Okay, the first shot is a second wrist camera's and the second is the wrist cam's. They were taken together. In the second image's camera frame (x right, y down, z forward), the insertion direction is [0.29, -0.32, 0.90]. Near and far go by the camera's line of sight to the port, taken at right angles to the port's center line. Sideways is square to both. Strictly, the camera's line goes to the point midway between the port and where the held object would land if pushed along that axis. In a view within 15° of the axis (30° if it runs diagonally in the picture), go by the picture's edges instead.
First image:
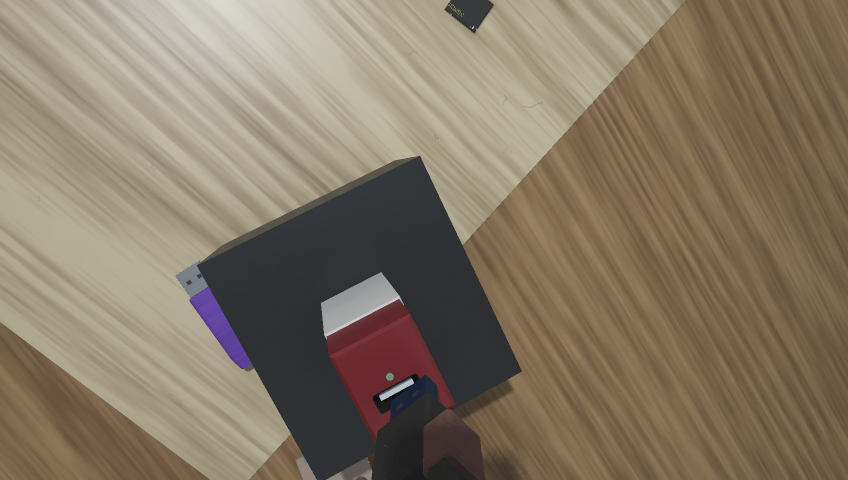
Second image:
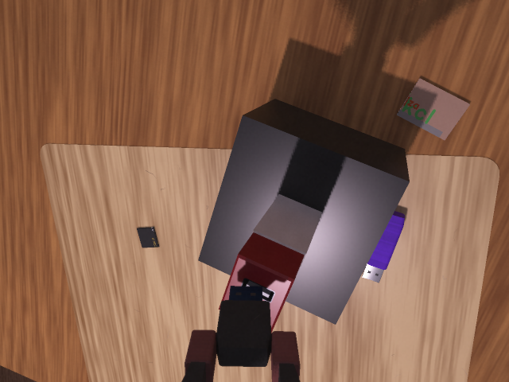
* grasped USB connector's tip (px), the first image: (414, 393)
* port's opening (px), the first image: (398, 393)
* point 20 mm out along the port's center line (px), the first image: (411, 423)
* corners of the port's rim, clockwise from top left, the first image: (372, 397), (415, 374), (424, 390), (381, 413)
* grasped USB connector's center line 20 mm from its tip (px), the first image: (412, 442)
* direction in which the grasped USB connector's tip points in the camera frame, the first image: [0.01, -0.32, 0.95]
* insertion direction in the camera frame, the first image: [-0.18, -0.10, 0.98]
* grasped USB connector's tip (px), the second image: (246, 290)
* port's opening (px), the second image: (257, 290)
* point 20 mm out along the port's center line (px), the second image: (240, 322)
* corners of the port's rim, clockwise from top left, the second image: (244, 278), (274, 292), (270, 302), (240, 288)
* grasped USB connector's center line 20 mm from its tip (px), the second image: (244, 323)
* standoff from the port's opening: 3.8 mm
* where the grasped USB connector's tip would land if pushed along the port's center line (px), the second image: (249, 285)
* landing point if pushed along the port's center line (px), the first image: (411, 388)

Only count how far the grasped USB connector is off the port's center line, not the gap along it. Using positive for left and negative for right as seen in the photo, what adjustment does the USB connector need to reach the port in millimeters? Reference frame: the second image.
-3.7 mm

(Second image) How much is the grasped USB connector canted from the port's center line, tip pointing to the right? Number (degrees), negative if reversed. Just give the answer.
-14.4

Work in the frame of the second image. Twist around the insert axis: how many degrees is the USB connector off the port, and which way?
17.6°, counterclockwise

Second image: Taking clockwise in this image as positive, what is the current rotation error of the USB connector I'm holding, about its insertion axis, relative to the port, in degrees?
-17.6°

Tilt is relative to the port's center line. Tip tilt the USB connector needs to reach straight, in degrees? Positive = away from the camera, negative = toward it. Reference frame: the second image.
-8.4°
